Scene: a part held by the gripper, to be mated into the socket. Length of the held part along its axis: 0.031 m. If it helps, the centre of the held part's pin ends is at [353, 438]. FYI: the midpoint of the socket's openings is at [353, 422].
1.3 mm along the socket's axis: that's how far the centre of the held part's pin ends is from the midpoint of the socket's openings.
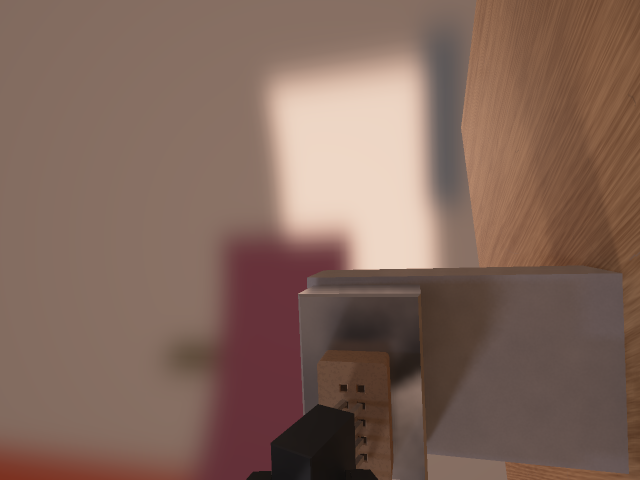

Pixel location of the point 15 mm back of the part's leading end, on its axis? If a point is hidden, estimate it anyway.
[327, 467]
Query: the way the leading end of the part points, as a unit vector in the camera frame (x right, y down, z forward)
[0.51, -0.04, 0.86]
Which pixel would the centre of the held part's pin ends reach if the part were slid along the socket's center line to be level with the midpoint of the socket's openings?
[353, 435]
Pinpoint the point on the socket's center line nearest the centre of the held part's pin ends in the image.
[352, 425]
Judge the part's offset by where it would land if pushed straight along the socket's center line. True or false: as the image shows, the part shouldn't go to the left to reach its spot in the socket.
False
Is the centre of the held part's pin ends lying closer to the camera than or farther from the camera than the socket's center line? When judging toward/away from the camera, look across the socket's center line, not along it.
farther
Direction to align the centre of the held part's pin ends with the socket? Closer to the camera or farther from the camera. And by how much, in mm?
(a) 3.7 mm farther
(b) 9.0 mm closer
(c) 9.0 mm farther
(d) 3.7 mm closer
d
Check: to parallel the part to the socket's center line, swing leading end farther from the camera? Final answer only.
yes
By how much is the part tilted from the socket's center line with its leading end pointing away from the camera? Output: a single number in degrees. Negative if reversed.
-6.2
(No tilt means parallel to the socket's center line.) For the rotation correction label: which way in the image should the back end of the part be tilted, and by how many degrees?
Right, 15.7°
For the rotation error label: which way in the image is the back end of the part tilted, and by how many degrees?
Left, 15.7°
